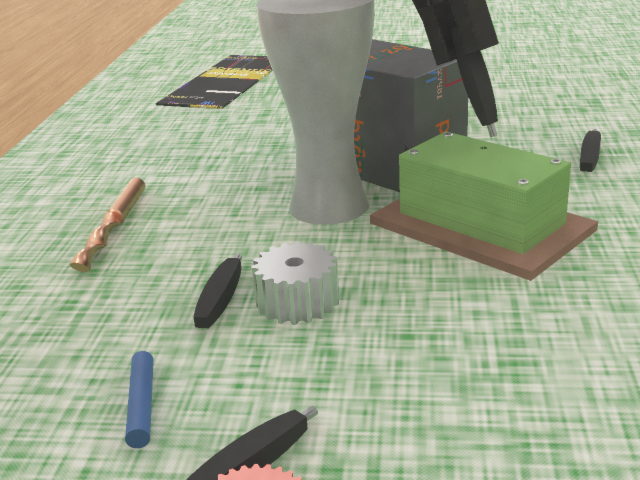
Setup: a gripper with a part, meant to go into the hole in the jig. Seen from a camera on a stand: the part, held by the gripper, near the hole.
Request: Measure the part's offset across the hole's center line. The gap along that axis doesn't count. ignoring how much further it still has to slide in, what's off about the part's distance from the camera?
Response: it's too far
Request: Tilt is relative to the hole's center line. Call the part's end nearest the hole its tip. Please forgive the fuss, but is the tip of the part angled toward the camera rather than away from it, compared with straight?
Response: Yes
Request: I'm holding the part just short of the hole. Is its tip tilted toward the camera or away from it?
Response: Toward the camera.
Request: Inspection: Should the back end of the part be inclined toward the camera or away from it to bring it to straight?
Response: The back end should be inclined 15° toward the camera.
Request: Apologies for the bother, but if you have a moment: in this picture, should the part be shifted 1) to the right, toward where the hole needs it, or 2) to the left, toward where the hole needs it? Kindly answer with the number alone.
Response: 2
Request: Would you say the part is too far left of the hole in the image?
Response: No
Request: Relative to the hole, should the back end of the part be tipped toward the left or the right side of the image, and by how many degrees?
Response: Toward the right side, 19 degrees
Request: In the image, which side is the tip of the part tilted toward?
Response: Right
